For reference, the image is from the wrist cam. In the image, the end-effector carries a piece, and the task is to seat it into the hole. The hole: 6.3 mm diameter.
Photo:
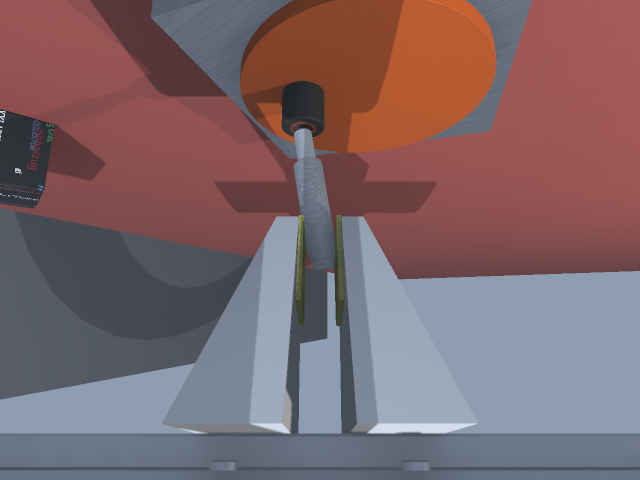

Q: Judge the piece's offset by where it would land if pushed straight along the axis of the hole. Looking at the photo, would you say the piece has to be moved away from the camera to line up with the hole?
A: Yes
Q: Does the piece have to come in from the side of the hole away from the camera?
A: No
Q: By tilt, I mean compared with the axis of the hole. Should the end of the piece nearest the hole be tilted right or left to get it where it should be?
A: right
